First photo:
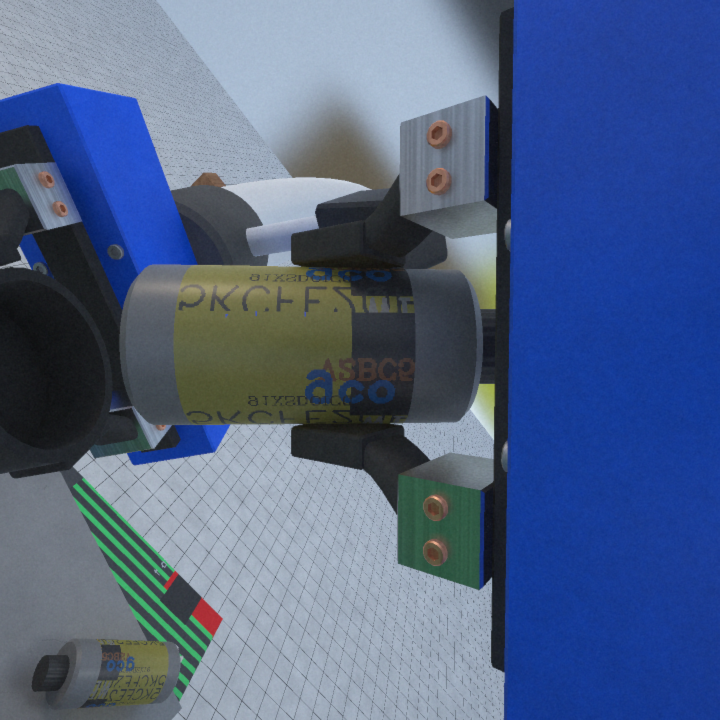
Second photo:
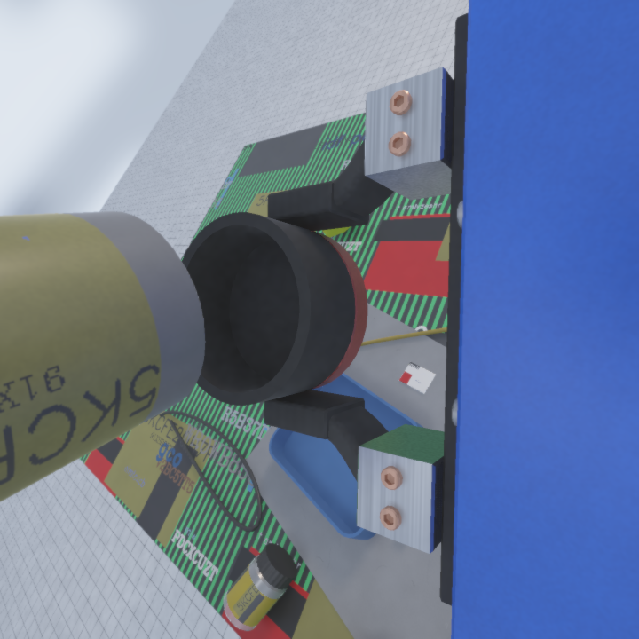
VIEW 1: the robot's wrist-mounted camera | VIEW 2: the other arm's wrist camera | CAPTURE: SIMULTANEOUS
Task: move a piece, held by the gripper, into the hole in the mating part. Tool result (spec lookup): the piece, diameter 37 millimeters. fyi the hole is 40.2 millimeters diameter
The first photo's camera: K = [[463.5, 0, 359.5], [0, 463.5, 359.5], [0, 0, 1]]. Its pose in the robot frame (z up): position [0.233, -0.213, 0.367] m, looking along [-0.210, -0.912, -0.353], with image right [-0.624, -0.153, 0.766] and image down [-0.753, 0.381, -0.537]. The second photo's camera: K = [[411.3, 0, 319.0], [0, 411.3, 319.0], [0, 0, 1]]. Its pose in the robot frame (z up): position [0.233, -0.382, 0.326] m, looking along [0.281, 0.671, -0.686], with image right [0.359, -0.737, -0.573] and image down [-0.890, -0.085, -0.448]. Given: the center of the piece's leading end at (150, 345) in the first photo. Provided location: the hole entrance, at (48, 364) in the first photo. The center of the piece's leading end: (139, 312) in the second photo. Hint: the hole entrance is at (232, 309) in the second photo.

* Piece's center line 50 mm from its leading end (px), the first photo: (364, 346)
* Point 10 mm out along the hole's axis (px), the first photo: (87, 356)
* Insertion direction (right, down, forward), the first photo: [-0.98, 0.20, 0.09]
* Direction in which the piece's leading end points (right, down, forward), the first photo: [-1.00, 0.00, -0.08]
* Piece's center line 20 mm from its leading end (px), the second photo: (23, 345)
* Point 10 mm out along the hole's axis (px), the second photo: (198, 308)
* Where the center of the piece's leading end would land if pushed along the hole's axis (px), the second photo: (235, 313)
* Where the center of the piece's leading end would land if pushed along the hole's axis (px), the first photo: (53, 366)
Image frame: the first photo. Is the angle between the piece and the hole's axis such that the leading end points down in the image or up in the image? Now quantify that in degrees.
Up, 13°
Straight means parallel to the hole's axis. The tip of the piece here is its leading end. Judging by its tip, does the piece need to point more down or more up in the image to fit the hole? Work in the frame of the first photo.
down
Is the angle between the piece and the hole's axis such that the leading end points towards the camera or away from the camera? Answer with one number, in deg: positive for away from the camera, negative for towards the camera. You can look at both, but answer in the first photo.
-8
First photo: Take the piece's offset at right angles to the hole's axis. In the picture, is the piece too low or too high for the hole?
It's too low in the picture.
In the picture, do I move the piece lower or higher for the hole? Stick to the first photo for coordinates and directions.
Move it higher in the picture.
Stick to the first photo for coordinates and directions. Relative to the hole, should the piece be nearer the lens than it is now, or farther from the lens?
Nearer
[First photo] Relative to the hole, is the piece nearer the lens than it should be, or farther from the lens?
Farther
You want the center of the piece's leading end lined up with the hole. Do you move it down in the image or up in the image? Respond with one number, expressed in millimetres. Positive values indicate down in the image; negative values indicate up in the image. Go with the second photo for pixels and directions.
-0.9
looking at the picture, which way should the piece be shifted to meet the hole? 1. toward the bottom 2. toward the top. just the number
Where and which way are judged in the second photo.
2
